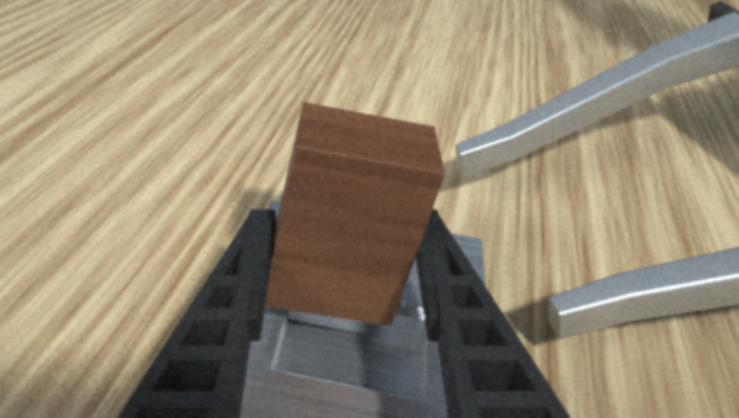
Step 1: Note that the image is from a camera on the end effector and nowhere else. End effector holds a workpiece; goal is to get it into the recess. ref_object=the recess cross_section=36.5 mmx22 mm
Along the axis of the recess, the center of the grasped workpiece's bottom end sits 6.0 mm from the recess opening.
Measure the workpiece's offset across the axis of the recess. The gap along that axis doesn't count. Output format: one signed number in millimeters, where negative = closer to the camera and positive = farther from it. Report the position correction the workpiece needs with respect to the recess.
-8.3
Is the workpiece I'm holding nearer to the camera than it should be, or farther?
It's farther than it should be.
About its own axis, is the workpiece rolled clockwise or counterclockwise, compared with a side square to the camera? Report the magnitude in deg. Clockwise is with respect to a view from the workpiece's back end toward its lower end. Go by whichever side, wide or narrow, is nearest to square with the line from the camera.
counterclockwise, 11°
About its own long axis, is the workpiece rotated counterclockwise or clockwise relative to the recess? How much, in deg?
counterclockwise, 8°
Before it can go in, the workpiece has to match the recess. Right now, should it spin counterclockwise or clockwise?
clockwise
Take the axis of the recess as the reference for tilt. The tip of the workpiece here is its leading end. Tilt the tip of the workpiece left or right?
Right
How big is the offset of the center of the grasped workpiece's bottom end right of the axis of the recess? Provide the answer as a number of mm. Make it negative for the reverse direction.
-8.3
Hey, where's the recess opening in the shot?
x=354, y=337
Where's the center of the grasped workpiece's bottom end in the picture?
x=327, y=287
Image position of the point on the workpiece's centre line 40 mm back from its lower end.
x=363, y=162
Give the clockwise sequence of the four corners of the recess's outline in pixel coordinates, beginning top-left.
x=291, y=288, x=429, y=315, x=428, y=394, x=270, y=362
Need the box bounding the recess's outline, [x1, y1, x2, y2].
[270, 288, 429, 394]
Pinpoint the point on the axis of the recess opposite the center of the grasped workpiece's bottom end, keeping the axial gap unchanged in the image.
x=357, y=319
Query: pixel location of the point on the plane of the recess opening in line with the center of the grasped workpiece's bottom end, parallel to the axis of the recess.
x=325, y=304
